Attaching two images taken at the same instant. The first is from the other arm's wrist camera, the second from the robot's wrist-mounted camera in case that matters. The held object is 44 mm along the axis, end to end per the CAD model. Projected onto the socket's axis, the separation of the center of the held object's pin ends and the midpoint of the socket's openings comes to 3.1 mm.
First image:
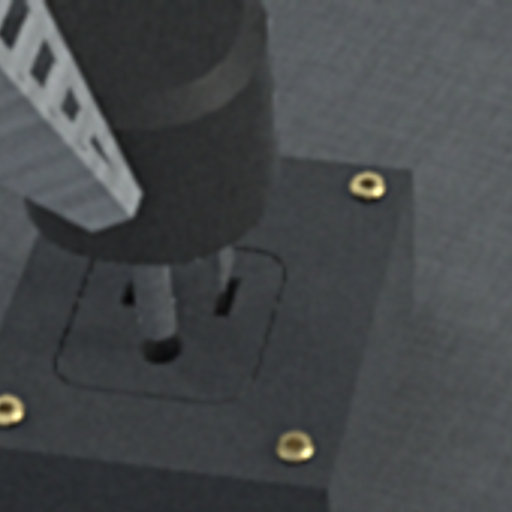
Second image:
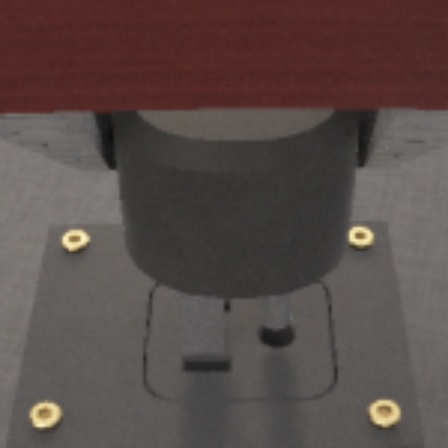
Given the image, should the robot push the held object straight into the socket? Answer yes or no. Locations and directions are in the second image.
Yes. It's lined up and straight, so push it straight in.
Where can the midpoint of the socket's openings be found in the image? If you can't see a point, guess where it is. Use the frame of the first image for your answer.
(171, 317)
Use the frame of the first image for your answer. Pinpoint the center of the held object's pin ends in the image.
(169, 298)
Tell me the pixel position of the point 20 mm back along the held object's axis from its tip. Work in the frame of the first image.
(152, 181)
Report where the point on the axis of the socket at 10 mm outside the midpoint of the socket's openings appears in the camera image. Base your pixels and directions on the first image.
(163, 261)
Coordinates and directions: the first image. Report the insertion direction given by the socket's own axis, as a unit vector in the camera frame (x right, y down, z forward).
[0.03, 0.54, 0.84]
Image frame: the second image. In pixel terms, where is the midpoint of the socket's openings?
(239, 334)
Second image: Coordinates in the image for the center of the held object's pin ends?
(237, 320)
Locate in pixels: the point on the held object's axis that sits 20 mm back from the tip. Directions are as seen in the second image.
(236, 223)
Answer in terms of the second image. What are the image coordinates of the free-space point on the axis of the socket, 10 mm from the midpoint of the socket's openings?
(239, 289)
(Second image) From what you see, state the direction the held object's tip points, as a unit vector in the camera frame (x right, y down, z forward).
[0.02, 0.73, 0.69]
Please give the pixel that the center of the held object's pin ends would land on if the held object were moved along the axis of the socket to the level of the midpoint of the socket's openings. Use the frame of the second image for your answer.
(237, 334)
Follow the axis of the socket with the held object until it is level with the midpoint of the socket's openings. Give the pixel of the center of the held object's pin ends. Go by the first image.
(171, 315)
